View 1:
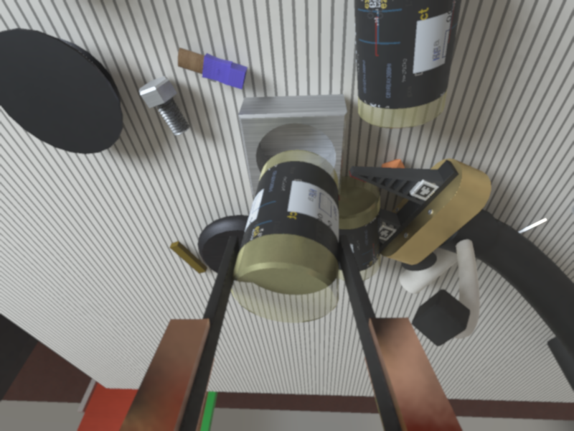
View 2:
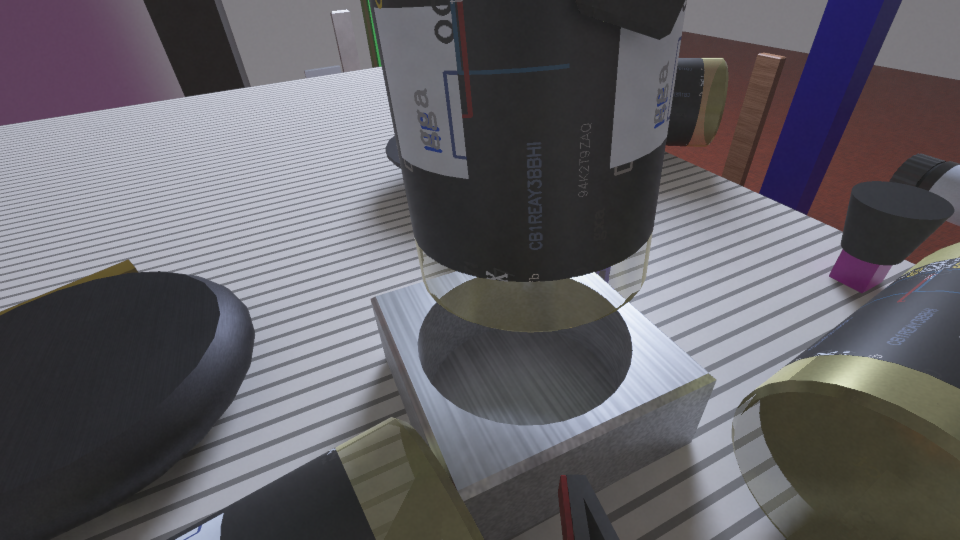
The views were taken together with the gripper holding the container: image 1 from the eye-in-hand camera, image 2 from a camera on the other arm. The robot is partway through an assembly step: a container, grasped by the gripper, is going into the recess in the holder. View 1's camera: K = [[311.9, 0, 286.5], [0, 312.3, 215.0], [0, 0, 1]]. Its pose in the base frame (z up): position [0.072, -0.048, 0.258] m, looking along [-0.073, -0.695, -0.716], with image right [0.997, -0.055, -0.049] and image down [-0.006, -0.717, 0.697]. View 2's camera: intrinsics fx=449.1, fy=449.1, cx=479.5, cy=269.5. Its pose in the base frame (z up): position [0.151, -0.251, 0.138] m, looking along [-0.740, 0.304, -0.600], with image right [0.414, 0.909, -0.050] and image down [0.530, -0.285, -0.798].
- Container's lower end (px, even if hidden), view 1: [299, 181]
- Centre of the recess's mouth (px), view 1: [295, 160]
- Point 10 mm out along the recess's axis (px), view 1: [295, 166]
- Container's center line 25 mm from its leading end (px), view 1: [296, 203]
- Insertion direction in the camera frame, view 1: [0.05, -0.70, 0.72]
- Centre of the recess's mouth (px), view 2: [522, 333]
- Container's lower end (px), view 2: [531, 263]
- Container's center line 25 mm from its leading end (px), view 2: [528, 179]
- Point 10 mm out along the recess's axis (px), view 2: [523, 310]
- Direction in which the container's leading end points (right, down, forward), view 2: [0.09, 0.83, 0.55]
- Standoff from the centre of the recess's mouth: 30 mm
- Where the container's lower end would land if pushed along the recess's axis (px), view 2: [529, 340]
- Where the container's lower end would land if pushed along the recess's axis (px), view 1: [300, 159]

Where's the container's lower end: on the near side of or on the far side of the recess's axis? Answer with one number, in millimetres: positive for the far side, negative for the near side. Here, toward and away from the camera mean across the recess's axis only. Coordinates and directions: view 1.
-1

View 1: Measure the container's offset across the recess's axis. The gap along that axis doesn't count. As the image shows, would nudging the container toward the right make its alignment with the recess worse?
Yes

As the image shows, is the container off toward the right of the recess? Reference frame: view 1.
Yes

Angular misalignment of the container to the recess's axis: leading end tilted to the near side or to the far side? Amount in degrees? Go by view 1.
1 deg to the near side

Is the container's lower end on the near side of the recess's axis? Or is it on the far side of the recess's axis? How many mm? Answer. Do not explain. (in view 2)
3 mm to the near side

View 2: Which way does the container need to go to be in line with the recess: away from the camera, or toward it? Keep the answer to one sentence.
It needs to go away from the camera.
